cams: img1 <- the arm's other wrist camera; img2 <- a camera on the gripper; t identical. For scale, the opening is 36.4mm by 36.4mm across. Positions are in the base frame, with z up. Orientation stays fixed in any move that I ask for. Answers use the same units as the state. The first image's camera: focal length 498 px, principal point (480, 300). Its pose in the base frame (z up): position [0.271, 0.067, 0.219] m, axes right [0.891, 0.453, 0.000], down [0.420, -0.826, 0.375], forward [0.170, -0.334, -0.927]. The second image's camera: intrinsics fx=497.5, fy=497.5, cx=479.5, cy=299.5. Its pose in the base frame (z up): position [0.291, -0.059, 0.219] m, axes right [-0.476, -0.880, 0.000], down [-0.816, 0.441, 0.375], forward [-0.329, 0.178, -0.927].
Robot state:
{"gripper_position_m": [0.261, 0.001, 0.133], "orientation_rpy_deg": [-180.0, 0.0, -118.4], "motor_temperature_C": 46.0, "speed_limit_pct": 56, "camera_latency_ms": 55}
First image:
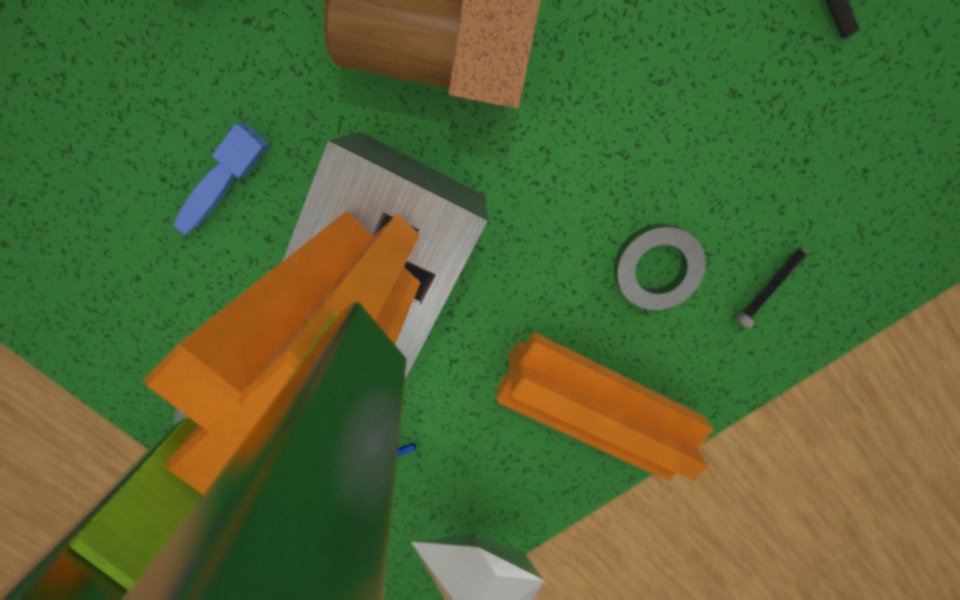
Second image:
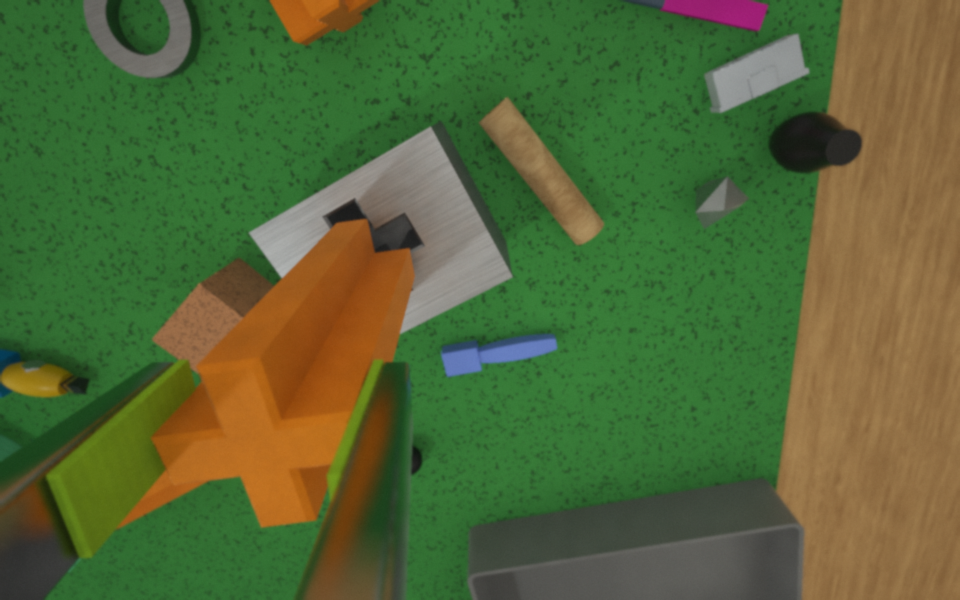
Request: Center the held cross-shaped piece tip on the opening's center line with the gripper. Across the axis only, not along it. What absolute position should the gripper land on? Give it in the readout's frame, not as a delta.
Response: [0.264, -0.003, 0.133]
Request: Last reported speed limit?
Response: 56%
